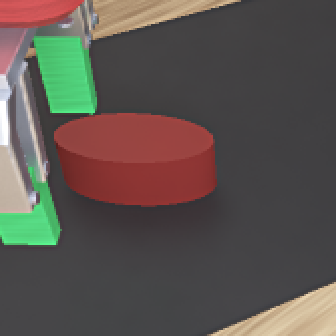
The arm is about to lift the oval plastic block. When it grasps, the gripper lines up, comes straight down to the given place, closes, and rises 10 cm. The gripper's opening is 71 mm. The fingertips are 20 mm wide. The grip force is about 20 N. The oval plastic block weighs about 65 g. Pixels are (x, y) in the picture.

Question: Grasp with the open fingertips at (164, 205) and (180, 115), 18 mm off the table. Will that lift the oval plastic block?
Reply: Yes
